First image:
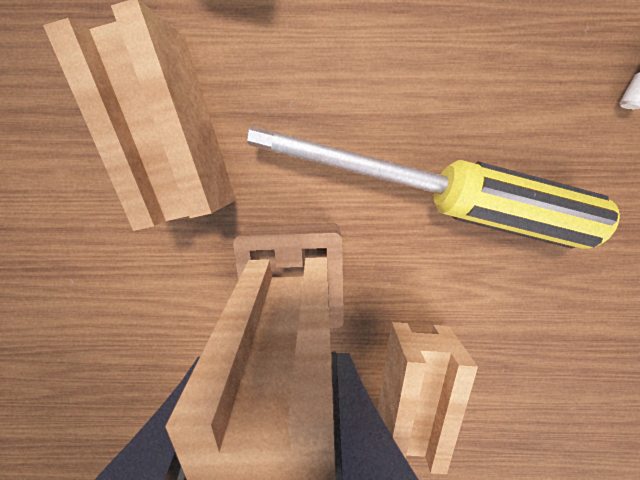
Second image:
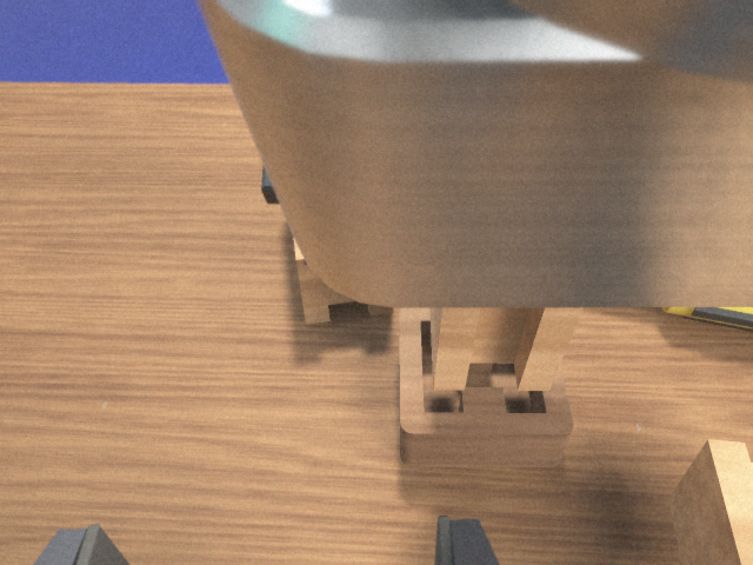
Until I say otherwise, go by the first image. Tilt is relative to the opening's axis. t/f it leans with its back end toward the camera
false
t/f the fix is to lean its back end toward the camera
true
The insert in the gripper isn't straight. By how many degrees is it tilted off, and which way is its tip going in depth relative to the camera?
6°, tip toward the camera
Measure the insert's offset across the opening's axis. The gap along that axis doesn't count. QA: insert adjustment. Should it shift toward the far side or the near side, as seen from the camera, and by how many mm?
Far side, 1.2 mm
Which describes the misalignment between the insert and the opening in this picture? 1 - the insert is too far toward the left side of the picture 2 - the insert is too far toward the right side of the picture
2
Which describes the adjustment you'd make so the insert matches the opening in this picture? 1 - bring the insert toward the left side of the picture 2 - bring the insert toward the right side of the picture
1
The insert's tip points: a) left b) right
a
